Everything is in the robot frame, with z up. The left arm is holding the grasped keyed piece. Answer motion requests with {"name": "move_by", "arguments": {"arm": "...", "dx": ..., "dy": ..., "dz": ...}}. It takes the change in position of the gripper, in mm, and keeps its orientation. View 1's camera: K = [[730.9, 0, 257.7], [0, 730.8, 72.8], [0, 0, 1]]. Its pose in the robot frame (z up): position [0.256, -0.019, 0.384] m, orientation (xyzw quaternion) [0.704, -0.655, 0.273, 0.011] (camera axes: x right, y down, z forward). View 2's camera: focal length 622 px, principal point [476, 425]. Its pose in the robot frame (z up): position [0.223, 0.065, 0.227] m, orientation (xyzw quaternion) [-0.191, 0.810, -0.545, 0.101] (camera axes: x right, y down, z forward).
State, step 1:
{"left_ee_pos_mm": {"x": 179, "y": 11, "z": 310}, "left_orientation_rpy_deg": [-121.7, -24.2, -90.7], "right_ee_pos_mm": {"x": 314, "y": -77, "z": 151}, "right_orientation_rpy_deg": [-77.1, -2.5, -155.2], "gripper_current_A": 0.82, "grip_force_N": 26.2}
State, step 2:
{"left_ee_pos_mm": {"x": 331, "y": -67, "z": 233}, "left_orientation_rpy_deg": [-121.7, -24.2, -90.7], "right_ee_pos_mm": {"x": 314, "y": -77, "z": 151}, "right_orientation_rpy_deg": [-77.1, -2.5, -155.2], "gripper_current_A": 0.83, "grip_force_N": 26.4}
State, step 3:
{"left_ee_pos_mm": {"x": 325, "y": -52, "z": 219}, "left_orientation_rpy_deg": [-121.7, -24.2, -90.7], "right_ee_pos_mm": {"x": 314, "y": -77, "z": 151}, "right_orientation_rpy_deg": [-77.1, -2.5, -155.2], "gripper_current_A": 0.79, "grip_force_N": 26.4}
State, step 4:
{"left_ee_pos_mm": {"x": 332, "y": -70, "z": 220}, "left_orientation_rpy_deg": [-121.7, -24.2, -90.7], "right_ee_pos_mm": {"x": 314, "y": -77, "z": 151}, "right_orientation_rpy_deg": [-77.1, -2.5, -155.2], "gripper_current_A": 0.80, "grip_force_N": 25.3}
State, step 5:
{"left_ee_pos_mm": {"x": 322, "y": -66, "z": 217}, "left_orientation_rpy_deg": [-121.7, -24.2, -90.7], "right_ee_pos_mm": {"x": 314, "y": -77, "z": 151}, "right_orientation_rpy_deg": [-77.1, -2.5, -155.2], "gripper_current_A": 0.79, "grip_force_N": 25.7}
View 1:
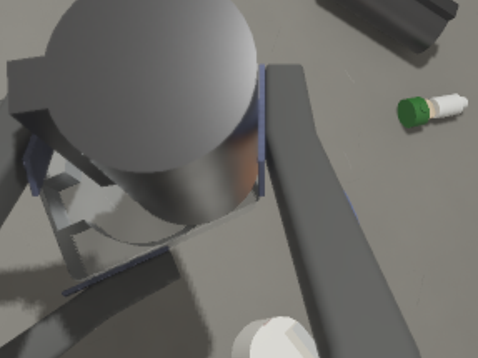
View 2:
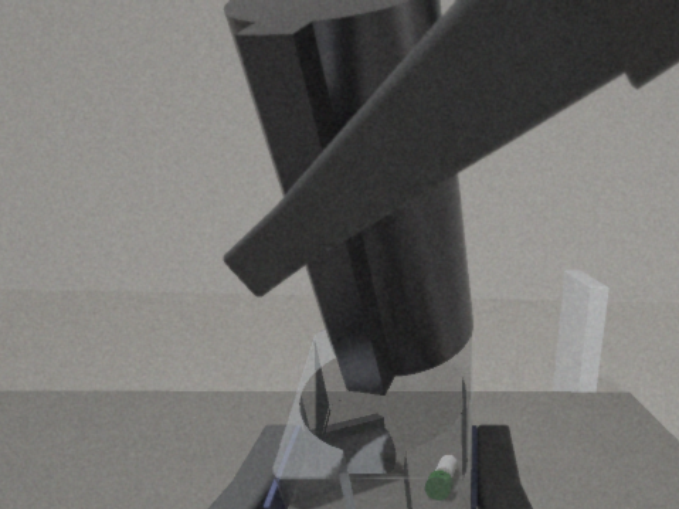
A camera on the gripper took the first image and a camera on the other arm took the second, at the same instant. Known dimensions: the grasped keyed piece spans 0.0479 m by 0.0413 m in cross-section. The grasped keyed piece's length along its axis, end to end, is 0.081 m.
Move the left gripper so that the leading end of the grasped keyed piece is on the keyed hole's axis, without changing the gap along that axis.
{"name": "move_by", "arguments": {"arm": "left", "dx": -2, "dy": 15, "dz": -6}}

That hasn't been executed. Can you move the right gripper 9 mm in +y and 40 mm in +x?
{"name": "move_by", "arguments": {"arm": "right", "dx": 40, "dy": 9, "dz": 0}}
